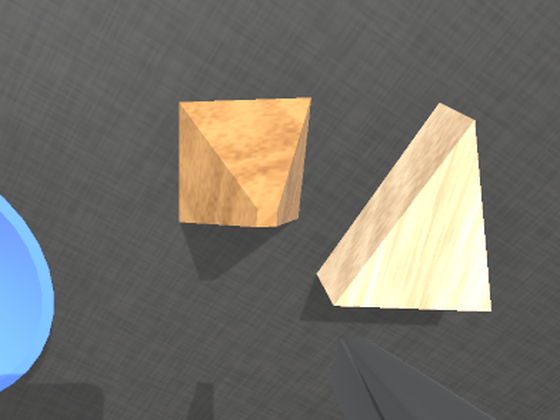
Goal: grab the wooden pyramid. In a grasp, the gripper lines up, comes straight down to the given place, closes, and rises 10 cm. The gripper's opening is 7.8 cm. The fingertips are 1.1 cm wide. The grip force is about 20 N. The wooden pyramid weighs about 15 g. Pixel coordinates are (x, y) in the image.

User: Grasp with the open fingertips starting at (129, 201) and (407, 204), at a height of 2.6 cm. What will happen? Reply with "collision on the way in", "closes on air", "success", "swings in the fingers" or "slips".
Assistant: success
